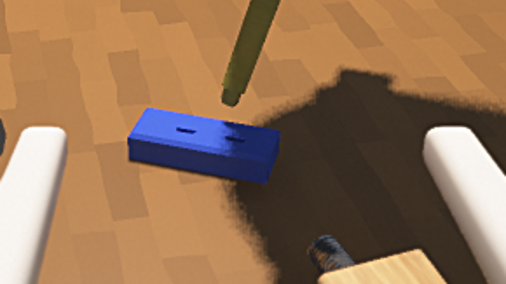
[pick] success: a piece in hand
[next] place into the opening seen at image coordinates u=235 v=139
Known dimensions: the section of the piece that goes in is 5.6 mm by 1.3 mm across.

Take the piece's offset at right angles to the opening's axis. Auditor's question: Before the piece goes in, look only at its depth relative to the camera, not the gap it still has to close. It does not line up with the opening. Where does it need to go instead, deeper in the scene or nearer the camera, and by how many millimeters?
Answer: Nearer the camera, 9.2 mm

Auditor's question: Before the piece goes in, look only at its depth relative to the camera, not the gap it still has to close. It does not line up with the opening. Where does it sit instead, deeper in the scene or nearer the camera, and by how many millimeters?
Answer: Deeper in the scene, 9.2 mm

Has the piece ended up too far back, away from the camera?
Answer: Yes

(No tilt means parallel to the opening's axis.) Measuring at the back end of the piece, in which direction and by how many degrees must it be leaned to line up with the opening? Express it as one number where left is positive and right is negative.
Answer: +16.7°

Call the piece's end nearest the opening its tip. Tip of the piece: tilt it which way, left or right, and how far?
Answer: 16.7° to the right

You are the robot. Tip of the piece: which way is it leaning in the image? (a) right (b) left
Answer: b

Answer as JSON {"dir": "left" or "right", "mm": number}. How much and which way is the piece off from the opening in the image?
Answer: {"dir": "left", "mm": 2.7}

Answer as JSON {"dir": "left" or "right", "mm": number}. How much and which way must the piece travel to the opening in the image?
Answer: {"dir": "right", "mm": 2.7}

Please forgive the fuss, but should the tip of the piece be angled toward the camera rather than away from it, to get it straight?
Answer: No
